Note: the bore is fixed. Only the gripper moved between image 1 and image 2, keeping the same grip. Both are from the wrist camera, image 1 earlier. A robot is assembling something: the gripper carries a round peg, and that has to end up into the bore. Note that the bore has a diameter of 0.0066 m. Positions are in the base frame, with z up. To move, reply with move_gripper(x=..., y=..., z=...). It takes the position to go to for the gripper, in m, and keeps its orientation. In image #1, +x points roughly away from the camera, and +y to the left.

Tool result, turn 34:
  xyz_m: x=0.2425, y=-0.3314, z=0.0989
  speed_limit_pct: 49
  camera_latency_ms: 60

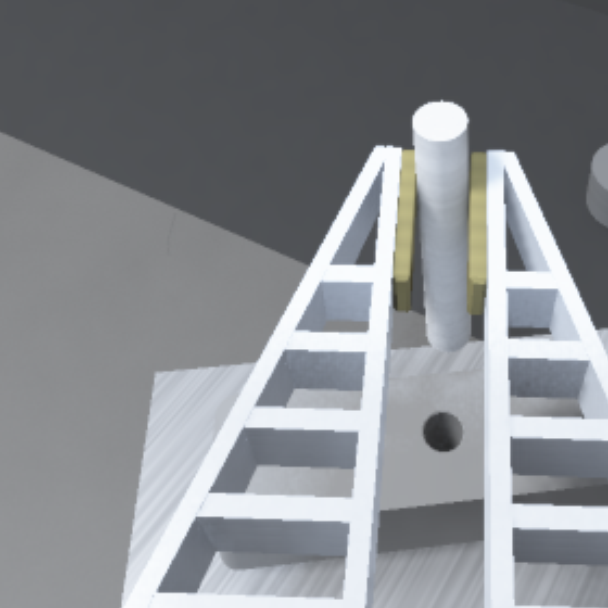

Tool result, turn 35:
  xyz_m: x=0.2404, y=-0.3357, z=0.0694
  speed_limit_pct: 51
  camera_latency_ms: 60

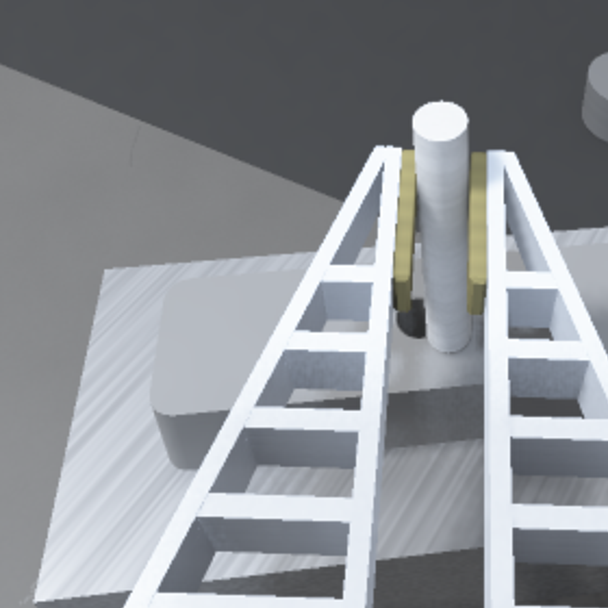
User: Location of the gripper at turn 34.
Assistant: x=0.2425, y=-0.3314, z=0.0989
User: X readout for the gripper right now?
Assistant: 0.2404 m
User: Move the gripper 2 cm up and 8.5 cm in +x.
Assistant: move_gripper(x=0.3254, y=-0.3357, z=0.0894)
